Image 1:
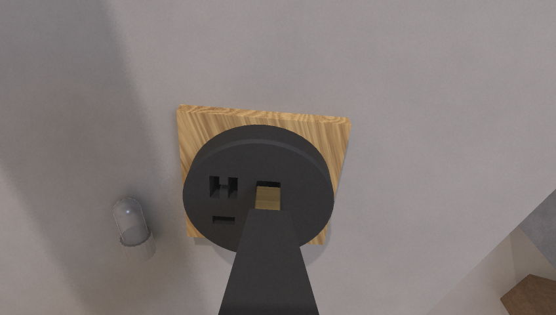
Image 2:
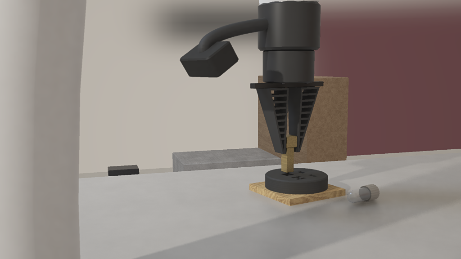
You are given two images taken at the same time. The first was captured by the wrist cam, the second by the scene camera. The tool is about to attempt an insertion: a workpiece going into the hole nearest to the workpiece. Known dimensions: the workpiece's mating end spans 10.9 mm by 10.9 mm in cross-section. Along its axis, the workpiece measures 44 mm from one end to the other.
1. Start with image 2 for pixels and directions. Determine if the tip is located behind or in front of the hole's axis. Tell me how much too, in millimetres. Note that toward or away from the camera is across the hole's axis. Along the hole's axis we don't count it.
0 mm
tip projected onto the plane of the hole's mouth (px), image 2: [287, 174]
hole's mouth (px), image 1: [267, 191]
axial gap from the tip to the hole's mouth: 3 mm
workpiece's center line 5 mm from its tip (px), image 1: [267, 202]
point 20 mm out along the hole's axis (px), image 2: [287, 158]
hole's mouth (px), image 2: [287, 174]
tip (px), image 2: [287, 171]
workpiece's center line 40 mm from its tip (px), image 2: [287, 138]
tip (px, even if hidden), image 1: [267, 195]
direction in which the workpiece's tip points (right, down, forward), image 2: [0.00, 0.99, 0.14]
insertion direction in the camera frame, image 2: [0.01, 0.99, 0.14]
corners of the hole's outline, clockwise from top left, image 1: [256, 180], [281, 182], [278, 201], [255, 199]
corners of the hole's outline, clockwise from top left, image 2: [280, 174], [288, 172], [294, 174], [286, 175]
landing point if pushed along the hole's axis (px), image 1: [267, 190]
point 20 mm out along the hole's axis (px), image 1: [266, 220]
